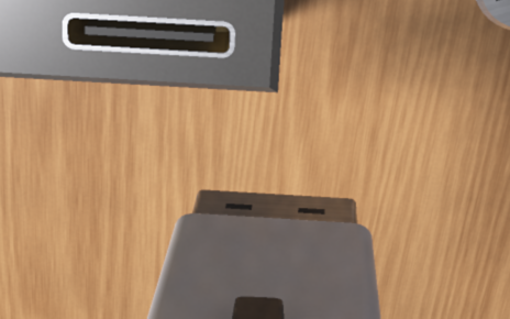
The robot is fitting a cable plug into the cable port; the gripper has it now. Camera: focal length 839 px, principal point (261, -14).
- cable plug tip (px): (276, 205)
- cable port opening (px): (148, 35)
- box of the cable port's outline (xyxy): [67, 17, 230, 53]
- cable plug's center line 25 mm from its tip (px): (268, 286)
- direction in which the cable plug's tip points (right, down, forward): [0.06, -0.27, 0.96]
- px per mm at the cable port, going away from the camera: 5.0
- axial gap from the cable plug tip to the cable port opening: 6.7 mm
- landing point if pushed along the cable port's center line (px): (276, 187)
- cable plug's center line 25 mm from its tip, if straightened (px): (276, 287)

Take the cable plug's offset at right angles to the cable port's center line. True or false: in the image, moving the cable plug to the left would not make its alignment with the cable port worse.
True

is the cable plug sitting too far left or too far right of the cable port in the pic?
too far right

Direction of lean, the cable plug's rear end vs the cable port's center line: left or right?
left

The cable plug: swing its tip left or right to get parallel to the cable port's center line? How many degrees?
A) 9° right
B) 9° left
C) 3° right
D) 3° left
D

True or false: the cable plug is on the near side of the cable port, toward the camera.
False

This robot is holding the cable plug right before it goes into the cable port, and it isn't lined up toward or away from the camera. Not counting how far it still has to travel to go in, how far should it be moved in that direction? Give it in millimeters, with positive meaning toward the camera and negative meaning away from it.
+27.4 mm

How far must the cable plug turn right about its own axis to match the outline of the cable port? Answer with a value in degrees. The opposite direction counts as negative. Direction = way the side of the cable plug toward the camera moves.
+1
